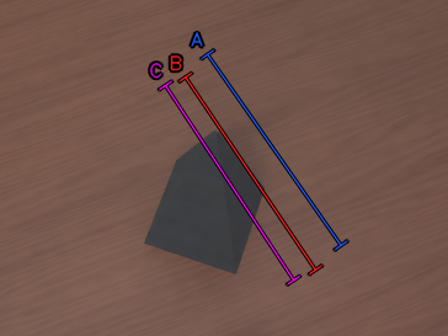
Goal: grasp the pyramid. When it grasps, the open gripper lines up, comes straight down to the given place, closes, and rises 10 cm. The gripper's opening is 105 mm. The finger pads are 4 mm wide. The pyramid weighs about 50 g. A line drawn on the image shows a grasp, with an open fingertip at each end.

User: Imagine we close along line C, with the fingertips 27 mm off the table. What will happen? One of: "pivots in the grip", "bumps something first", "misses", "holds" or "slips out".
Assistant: slips out
